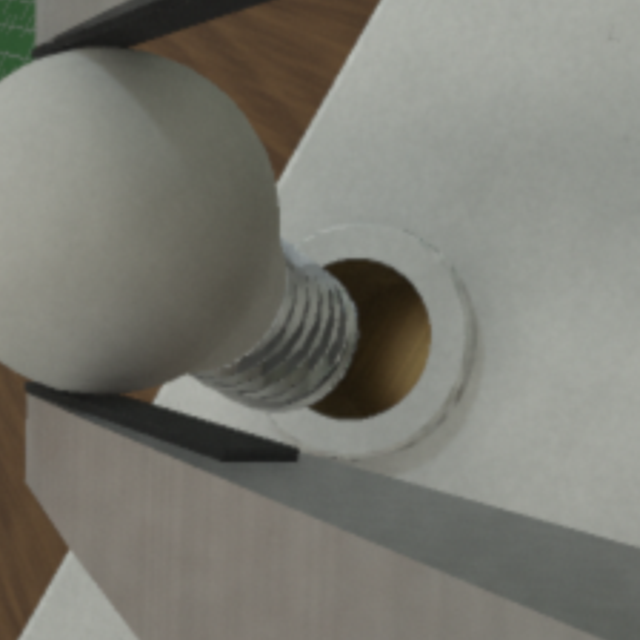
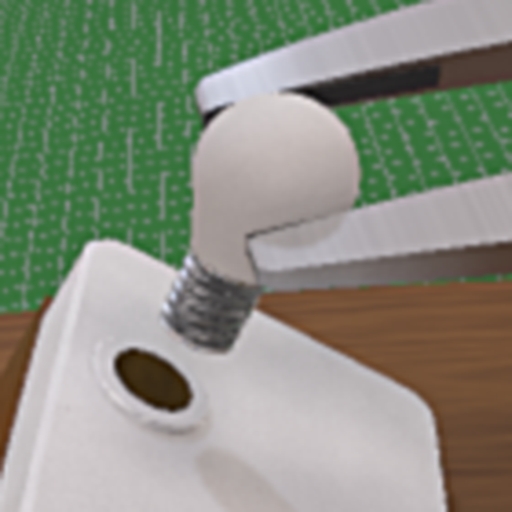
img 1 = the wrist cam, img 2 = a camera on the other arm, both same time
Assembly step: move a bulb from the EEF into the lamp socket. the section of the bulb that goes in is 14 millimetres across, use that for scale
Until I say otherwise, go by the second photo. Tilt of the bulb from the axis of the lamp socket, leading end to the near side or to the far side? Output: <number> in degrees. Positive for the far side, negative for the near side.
-7
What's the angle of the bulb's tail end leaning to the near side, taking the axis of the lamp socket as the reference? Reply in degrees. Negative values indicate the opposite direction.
-7
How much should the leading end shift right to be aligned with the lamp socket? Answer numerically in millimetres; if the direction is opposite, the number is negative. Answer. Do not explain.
-1
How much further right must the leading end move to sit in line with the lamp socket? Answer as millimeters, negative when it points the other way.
-1
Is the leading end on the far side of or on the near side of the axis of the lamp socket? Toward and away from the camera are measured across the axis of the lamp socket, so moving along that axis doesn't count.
Near side
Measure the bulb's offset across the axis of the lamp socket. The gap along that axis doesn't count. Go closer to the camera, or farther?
Farther.
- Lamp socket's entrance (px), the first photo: [350, 338]
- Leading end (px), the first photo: [285, 340]
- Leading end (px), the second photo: [194, 332]
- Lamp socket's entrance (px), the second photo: [153, 379]
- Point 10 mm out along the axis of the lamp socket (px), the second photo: [182, 337]
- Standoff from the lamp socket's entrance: 13 mm
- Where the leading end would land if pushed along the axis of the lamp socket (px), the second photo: [157, 387]
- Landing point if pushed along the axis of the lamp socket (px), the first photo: [349, 357]
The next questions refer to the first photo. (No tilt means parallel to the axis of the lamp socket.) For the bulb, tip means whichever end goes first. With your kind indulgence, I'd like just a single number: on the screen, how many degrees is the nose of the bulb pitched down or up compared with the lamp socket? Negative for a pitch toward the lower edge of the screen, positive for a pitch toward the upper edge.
-9°
